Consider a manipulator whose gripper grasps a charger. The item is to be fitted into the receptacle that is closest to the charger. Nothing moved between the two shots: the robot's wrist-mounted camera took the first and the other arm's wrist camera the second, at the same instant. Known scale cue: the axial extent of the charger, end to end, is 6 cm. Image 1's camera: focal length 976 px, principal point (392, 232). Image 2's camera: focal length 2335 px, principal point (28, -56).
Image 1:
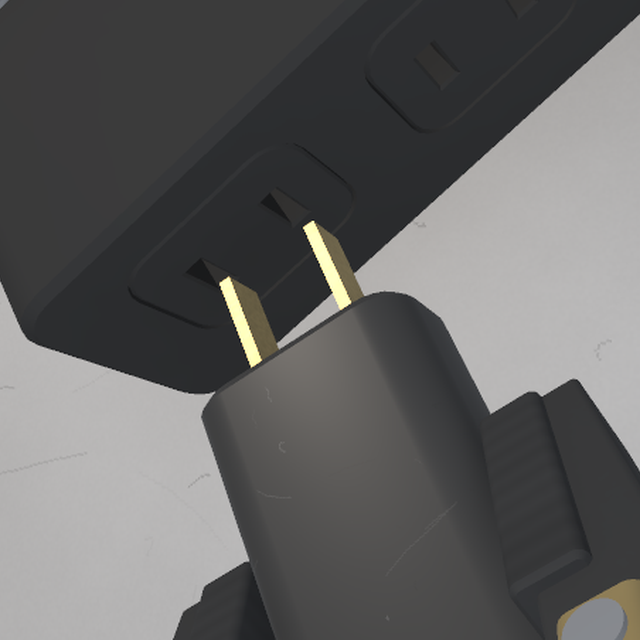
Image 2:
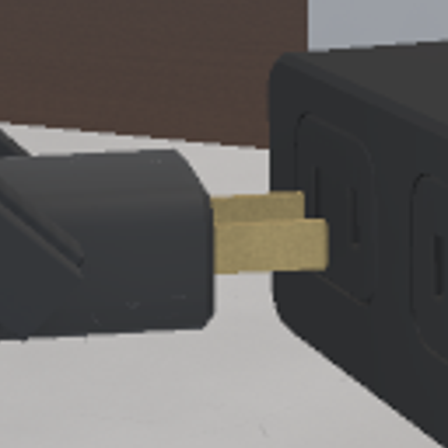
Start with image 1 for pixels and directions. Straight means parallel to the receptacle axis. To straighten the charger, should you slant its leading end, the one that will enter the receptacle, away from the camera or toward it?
away
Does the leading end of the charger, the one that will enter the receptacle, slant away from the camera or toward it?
toward
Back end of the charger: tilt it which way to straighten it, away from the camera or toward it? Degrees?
Toward the camera, 3°
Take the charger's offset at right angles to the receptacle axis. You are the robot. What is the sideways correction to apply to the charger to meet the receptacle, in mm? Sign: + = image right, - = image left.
-2 mm
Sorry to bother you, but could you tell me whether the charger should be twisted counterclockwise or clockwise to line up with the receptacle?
Counterclockwise
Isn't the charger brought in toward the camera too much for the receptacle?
No
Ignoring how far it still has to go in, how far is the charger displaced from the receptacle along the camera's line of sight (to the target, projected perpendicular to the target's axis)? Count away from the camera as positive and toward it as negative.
+2 mm
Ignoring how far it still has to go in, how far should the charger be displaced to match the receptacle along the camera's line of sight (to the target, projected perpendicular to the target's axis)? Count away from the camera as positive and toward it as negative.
-2 mm
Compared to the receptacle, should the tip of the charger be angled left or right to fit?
Left.
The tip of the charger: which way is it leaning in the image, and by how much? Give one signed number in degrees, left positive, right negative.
-9°
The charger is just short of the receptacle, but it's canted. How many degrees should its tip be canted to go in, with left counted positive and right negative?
+9°
